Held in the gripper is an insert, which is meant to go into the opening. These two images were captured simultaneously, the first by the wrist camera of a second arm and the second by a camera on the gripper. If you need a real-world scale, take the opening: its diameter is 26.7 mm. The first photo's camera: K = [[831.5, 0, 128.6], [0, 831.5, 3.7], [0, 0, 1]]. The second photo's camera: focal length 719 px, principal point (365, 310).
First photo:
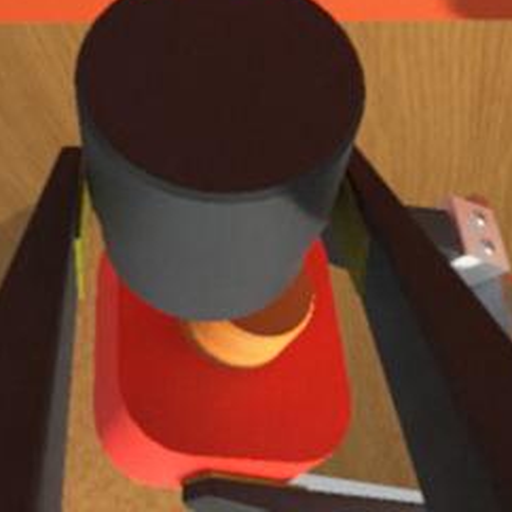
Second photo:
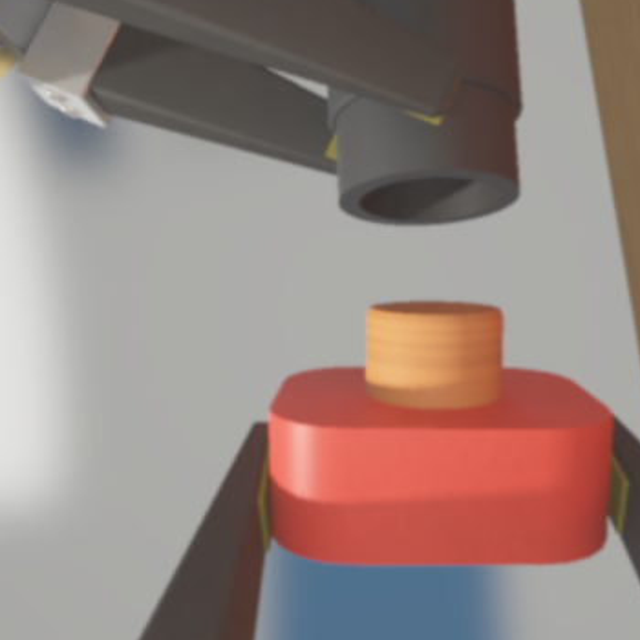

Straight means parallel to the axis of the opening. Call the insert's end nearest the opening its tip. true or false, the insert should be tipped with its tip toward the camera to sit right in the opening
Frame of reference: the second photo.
false

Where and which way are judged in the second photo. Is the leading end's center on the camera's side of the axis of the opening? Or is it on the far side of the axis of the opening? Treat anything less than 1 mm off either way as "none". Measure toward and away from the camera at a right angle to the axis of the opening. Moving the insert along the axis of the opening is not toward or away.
Camera's side

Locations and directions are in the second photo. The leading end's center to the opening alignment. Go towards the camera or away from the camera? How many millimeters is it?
Away, 10.9 mm

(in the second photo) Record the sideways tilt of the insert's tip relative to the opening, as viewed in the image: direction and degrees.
Right, 4°

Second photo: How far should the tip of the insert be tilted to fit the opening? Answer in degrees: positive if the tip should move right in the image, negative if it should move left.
-4°
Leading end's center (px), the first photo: (257, 277)
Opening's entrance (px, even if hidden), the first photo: (204, 218)
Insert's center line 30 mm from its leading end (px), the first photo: (206, 338)
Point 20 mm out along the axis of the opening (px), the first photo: (199, 268)
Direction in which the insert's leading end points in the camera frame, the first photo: [0.25, -0.66, -0.70]
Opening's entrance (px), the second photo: (428, 201)
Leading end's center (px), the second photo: (434, 307)
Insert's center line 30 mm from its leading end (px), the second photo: (432, 476)
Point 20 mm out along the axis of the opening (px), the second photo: (433, 304)
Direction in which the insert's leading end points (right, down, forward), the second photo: [0.00, -0.99, -0.12]
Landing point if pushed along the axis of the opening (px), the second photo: (428, 182)
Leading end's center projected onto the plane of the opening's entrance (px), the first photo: (269, 222)
